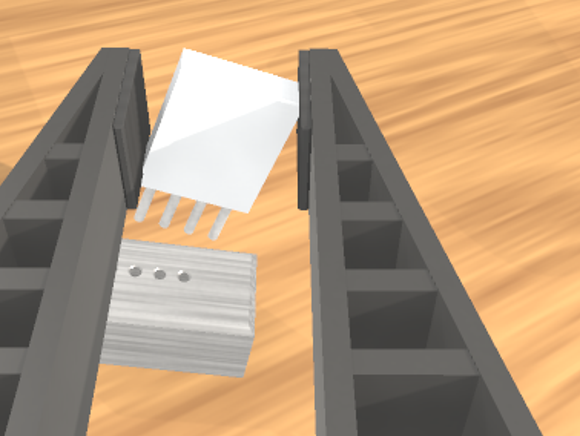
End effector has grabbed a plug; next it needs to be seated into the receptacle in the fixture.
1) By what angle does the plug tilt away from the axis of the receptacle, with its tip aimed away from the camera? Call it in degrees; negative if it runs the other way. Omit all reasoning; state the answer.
0
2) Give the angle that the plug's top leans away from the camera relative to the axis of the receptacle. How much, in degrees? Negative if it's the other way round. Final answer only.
0
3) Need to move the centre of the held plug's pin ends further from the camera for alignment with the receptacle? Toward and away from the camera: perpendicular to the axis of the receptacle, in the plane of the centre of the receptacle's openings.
No
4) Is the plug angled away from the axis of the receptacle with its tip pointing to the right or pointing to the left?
Left
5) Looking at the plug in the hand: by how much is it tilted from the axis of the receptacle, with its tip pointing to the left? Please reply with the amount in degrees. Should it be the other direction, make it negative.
11
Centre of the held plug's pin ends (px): [176, 227]
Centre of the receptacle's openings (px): [147, 272]
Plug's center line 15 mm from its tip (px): [209, 153]
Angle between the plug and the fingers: 91 degrees
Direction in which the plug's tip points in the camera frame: [-0.36, 0.71, 0.60]
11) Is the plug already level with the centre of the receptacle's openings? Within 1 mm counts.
No
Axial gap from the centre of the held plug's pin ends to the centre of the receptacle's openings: 9.5 mm
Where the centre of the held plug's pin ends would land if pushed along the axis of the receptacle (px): [169, 270]
